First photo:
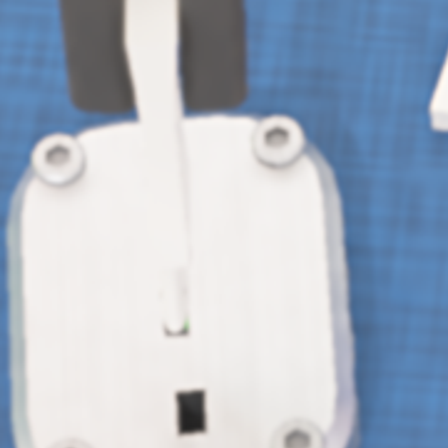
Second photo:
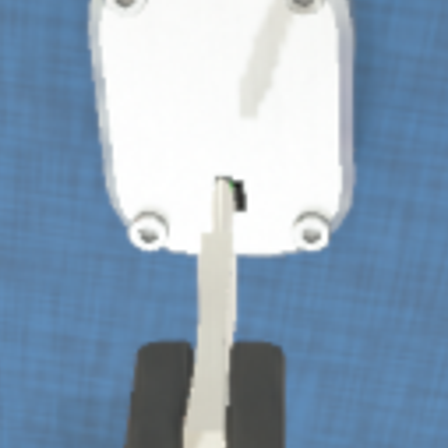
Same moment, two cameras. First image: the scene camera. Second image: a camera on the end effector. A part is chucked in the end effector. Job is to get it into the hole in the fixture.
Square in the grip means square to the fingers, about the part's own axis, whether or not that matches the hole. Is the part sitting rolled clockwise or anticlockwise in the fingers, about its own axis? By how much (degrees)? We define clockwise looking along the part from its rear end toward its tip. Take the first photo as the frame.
0°
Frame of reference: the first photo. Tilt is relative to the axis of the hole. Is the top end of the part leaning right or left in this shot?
Right.
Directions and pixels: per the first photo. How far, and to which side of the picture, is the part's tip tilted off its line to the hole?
4° to the left
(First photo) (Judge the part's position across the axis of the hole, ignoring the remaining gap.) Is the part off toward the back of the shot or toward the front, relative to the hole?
Toward the back
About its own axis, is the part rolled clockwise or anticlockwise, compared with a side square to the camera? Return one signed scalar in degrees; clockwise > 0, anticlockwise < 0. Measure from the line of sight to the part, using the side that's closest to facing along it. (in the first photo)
3
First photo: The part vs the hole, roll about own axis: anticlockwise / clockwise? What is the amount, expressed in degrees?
clockwise, 2°
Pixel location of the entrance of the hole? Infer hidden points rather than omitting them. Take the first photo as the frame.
[191, 412]
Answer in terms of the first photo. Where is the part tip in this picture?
[176, 318]
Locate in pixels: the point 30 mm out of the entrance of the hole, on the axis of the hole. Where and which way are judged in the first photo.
[158, 254]
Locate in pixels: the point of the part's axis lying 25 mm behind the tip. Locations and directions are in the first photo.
[165, 177]
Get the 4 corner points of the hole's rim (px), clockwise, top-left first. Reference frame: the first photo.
[174, 390], [205, 387], [208, 433], [176, 436]
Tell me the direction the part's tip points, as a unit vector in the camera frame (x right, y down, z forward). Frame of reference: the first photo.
[-0.06, 0.48, 0.87]
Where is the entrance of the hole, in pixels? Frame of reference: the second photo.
[234, 196]
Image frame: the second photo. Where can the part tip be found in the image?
[224, 189]
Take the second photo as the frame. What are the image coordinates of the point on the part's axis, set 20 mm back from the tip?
[218, 278]
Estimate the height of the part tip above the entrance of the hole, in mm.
8 mm
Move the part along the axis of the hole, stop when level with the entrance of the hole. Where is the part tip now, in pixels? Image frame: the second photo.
[229, 157]
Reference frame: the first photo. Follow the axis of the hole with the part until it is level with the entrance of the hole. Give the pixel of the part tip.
[185, 358]
